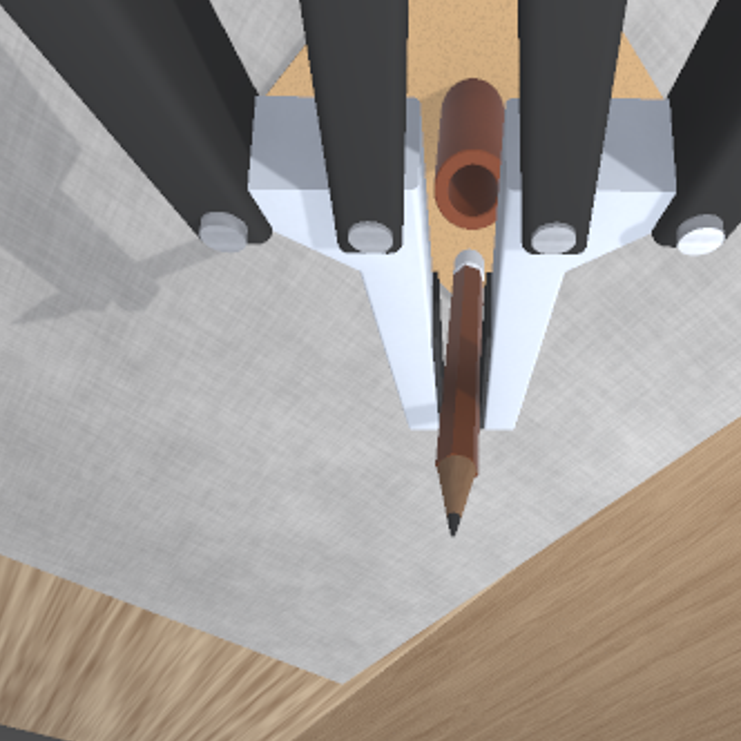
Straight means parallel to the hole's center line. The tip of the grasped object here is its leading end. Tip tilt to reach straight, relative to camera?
2.8° toward the camera.

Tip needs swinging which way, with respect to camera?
Toward the camera.

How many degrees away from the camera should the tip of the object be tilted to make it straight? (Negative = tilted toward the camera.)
-2.8°

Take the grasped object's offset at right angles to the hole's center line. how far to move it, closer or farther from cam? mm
closer, 5.2 mm
